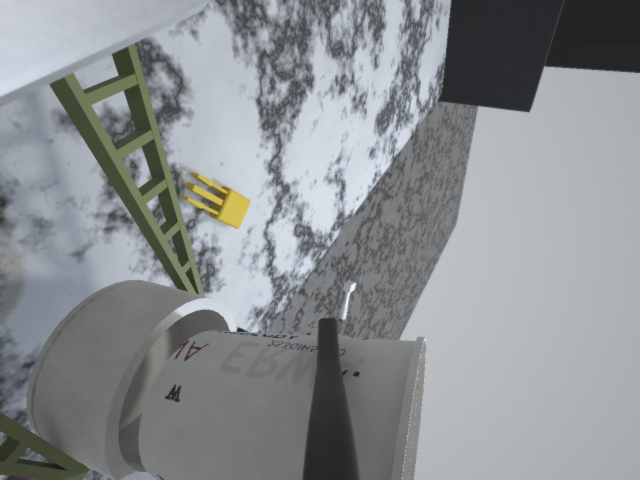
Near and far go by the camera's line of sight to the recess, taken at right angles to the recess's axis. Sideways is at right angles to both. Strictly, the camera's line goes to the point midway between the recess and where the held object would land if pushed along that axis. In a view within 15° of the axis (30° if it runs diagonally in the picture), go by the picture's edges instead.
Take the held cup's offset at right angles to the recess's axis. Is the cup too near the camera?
Yes

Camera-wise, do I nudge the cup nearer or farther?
farther

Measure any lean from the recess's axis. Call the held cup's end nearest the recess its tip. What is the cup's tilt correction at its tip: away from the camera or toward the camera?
The tip needs 3.1° toward the camera.

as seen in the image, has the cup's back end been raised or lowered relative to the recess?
it's been raised.

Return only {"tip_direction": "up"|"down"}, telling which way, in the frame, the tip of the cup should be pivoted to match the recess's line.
{"tip_direction": "up"}

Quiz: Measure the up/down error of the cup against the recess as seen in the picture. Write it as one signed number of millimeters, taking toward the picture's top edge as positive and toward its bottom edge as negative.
-3.3 mm

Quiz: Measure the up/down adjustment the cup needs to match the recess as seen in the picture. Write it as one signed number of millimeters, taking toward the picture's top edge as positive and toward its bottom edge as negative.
+3.3 mm

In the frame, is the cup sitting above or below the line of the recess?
Below
